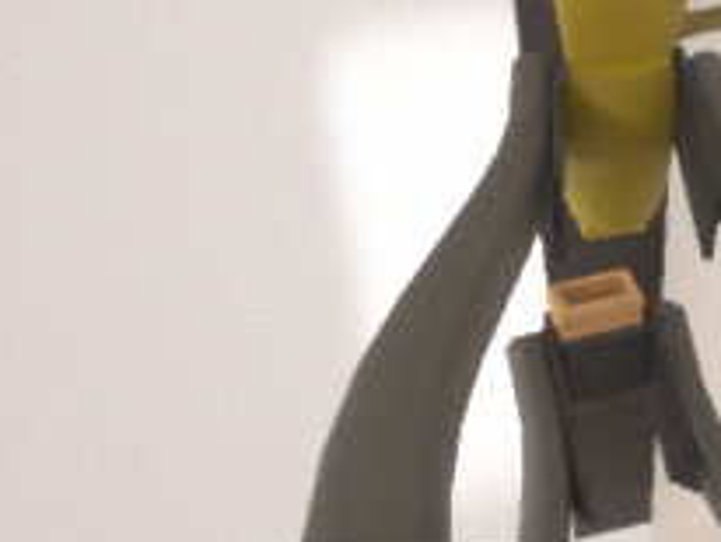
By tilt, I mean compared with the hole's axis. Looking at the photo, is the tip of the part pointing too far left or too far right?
It's pointing too far left.
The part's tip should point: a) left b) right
b
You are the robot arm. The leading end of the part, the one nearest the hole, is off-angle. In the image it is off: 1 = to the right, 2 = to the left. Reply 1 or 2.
2
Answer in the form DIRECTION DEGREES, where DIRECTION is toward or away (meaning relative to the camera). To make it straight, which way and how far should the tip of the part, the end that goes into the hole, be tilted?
toward 7
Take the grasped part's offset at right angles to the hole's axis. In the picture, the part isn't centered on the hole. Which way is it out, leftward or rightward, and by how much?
Rightward, 3.5 mm
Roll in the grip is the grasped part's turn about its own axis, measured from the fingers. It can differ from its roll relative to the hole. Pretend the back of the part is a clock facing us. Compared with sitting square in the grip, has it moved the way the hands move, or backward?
It has moved backward, 14°.
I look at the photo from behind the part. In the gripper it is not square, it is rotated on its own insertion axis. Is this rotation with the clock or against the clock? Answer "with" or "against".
against
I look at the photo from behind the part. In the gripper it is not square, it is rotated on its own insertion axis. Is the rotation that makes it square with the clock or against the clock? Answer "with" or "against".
with
